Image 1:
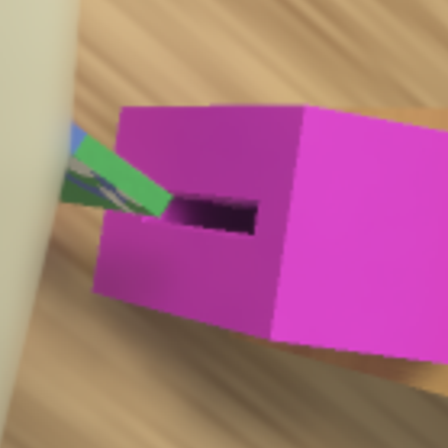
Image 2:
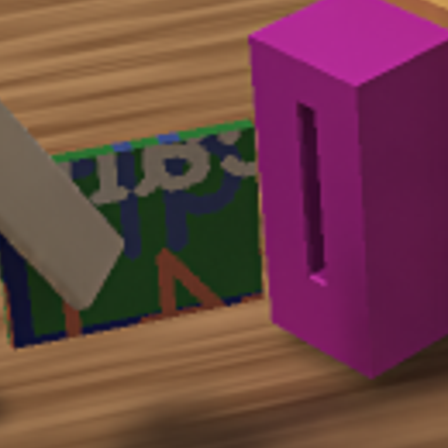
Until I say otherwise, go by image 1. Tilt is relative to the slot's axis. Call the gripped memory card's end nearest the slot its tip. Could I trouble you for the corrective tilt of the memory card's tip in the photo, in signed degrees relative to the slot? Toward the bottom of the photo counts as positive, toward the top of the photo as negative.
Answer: -25°

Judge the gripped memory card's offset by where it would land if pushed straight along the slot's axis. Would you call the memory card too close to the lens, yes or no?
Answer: Yes
